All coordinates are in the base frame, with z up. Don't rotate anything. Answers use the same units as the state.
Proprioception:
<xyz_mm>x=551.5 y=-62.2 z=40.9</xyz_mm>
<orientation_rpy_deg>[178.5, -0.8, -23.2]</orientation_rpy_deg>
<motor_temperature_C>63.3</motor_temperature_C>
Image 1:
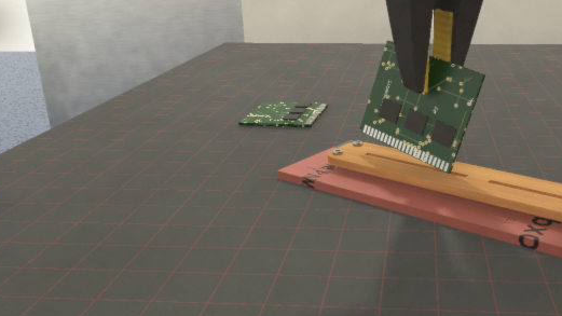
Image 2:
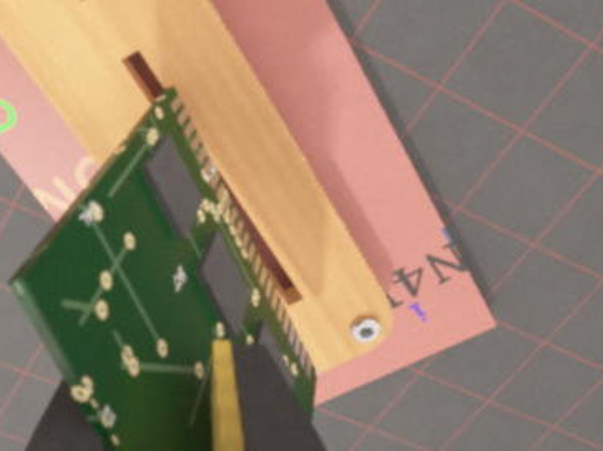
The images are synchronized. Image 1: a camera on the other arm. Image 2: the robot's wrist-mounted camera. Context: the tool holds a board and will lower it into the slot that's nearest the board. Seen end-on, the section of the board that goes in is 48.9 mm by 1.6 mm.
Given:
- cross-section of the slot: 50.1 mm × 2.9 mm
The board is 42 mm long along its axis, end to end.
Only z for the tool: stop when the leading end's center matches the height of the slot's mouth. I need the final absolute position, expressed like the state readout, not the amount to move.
x=551.5 y=-62.2 z=36.1
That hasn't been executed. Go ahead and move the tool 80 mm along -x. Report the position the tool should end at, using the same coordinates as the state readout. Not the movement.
x=471.5 y=-62.2 z=40.9
